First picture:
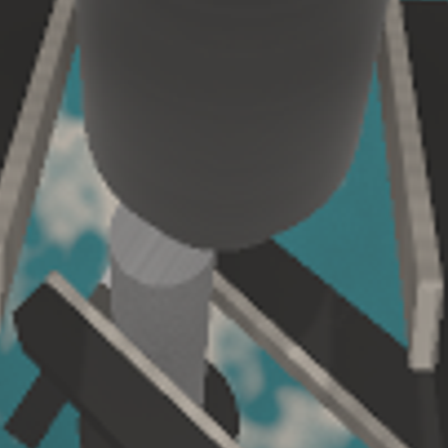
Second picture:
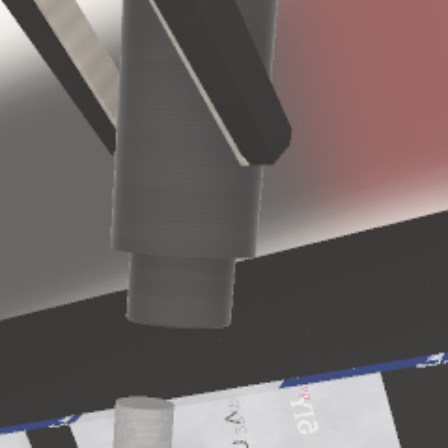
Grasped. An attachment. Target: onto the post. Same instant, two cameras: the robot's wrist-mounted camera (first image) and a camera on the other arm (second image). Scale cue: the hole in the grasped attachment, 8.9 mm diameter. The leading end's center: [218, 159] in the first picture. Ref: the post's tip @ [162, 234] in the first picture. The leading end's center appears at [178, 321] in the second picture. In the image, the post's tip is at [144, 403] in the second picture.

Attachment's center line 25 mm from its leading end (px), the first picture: [229, 12]
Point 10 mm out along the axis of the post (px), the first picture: [163, 187]
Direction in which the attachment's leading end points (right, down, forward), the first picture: [-0.02, 0.51, 0.86]
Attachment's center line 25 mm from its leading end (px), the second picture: [191, 126]
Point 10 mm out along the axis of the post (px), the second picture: [149, 331]
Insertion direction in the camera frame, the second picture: [-0.05, 0.97, 0.25]
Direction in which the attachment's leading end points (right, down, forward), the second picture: [-0.05, 0.97, 0.25]
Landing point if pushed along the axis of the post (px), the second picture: [172, 407]
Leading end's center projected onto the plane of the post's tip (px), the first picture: [214, 216]
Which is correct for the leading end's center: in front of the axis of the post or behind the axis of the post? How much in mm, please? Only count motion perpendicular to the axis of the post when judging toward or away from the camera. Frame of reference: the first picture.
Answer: Behind, 2 mm
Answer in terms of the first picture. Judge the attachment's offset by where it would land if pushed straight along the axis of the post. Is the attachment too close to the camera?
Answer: No.
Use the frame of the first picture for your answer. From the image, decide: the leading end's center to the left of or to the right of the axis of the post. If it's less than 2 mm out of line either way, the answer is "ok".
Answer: Right
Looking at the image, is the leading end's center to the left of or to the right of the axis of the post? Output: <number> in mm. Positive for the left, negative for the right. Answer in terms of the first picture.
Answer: -4
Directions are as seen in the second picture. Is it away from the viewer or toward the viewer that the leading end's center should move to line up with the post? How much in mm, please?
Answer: Away, 2 mm
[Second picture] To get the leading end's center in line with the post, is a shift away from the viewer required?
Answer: Yes
